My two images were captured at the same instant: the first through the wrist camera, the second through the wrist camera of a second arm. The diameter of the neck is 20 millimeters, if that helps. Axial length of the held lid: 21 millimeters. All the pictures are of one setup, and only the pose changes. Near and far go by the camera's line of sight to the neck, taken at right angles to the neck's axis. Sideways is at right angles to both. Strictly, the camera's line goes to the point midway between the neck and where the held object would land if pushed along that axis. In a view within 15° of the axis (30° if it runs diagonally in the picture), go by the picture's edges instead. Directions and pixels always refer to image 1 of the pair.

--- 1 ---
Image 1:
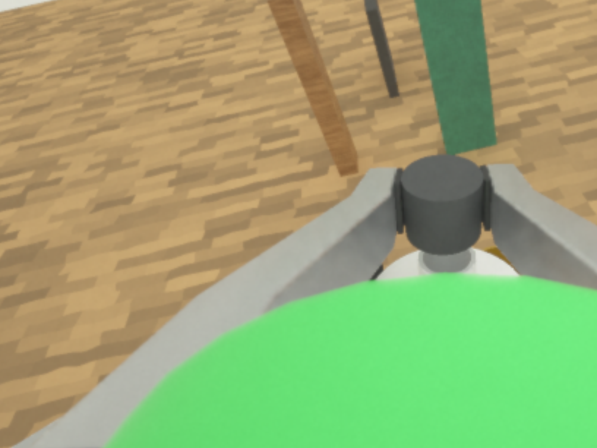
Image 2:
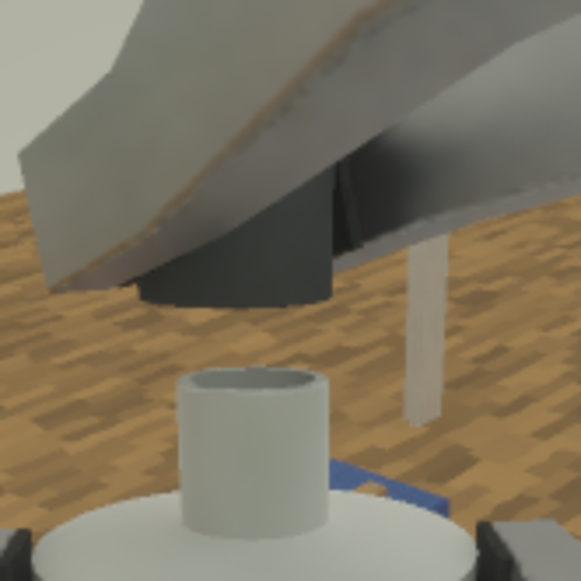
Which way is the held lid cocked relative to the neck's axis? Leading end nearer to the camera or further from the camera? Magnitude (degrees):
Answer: 0°
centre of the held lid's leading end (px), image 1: (443, 229)
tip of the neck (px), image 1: (446, 256)
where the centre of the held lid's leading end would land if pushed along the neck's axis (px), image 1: (444, 252)
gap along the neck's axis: 10.1 mm

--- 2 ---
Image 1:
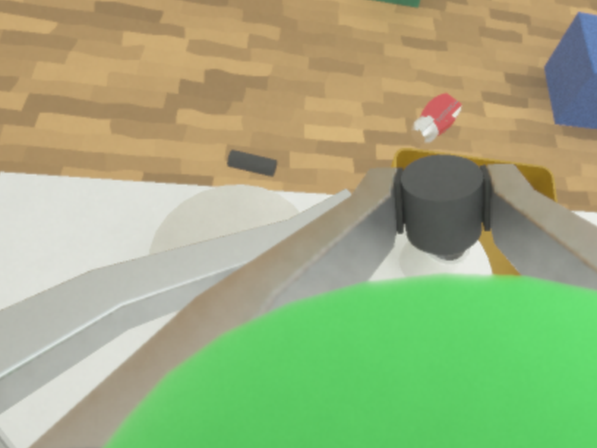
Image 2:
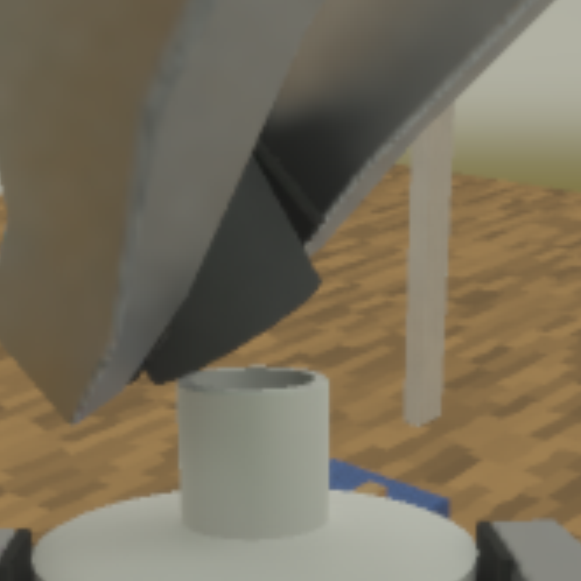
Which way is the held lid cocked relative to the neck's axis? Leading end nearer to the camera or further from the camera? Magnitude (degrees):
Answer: nearer, 3°
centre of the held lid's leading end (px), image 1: (443, 229)
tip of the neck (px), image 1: (444, 238)
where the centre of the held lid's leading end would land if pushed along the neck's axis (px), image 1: (436, 238)
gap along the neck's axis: 6.1 mm

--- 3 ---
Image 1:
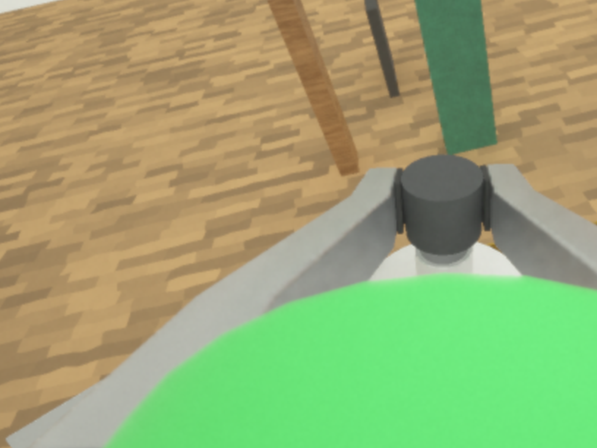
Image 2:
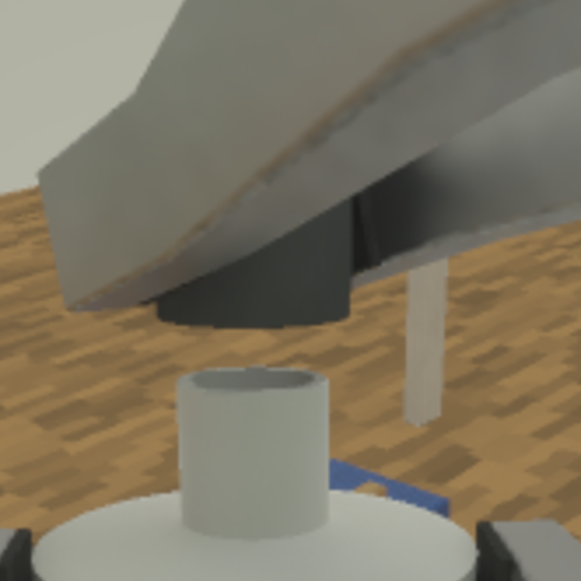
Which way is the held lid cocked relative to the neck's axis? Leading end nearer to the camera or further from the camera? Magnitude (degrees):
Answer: 0°
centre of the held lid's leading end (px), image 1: (443, 229)
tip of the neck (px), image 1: (443, 247)
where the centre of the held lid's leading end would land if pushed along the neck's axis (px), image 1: (444, 247)
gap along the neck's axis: 7.9 mm

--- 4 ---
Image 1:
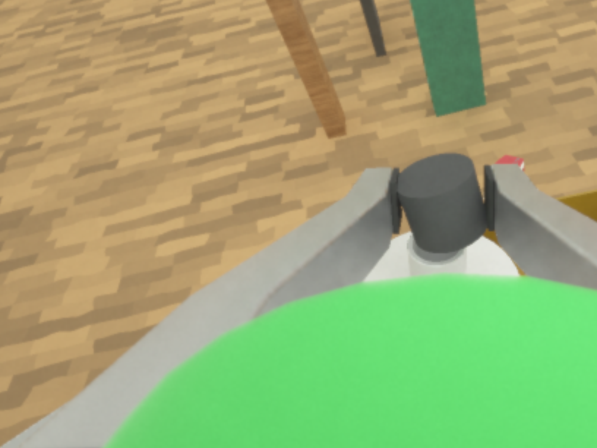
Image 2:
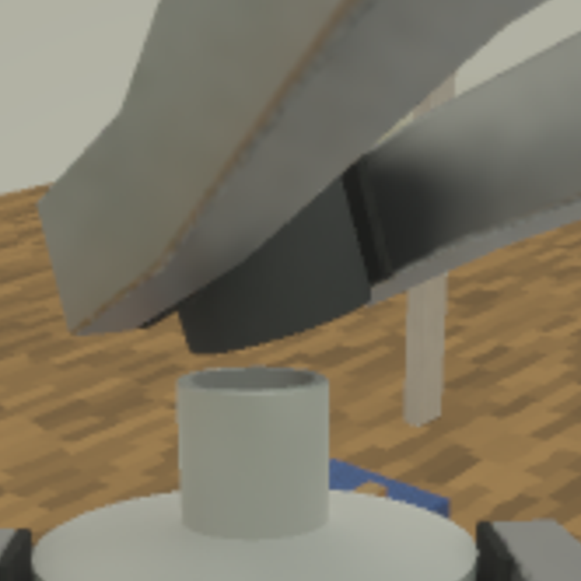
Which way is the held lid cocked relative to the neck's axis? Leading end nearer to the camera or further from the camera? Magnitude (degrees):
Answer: nearer, 9°
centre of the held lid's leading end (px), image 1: (451, 228)
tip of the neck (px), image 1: (436, 243)
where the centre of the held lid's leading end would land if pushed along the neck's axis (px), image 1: (451, 242)
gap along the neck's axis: 6.4 mm

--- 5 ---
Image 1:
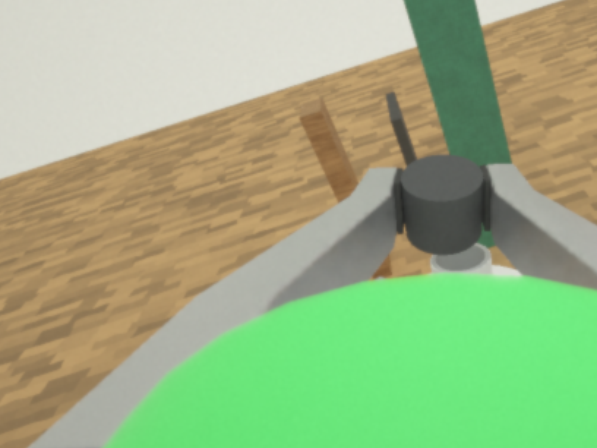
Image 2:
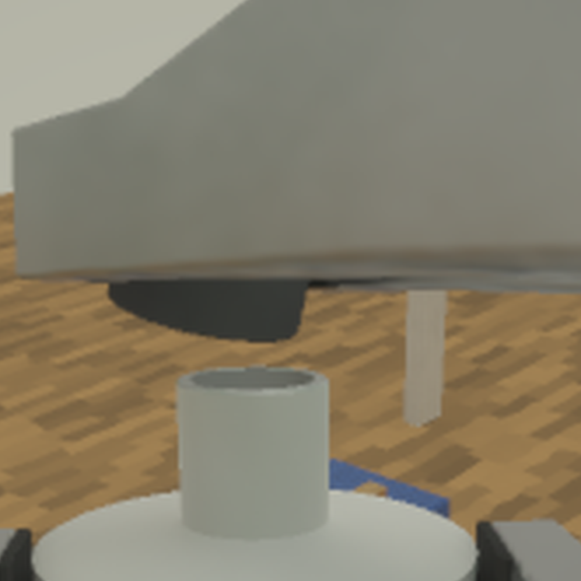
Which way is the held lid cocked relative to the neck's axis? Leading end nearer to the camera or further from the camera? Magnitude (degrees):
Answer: further, 12°
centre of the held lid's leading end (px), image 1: (443, 229)
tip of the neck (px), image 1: (460, 256)
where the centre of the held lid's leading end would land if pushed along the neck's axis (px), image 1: (446, 251)
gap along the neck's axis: 8.3 mm

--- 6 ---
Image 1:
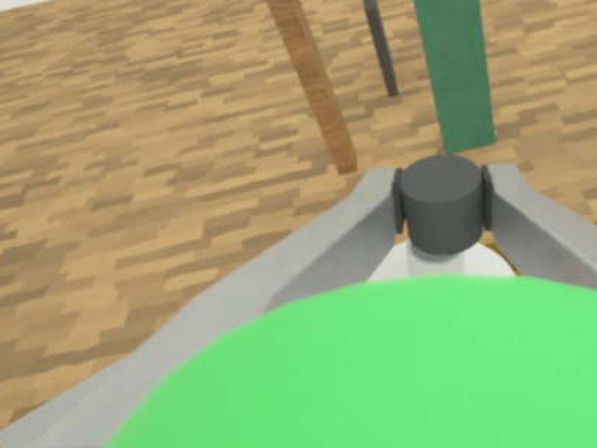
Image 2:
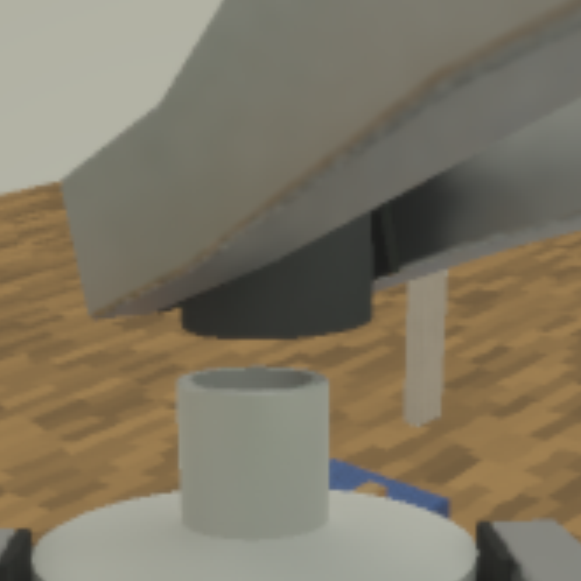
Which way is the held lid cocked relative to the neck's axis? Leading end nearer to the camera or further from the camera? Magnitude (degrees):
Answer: further, 1°
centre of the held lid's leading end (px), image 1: (445, 229)
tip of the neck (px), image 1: (434, 244)
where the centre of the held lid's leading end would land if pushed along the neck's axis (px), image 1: (446, 245)
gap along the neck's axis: 6.9 mm
